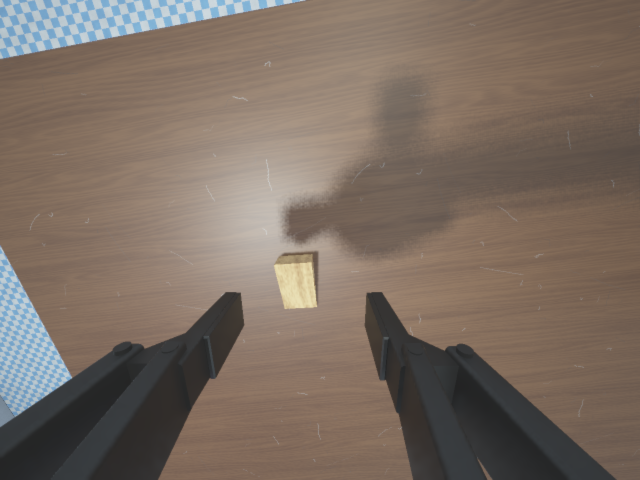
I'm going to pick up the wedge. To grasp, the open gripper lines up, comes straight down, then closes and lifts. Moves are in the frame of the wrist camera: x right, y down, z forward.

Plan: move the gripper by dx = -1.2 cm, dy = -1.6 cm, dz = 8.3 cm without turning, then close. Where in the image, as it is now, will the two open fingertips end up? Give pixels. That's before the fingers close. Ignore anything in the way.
(262, 260) and (332, 260)

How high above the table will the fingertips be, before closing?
0.9 cm

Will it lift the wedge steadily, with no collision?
Yes

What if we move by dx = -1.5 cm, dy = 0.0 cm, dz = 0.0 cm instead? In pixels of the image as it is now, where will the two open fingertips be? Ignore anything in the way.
(212, 308) and (334, 309)

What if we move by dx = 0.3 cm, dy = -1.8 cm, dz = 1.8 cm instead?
(258, 268) and (363, 268)
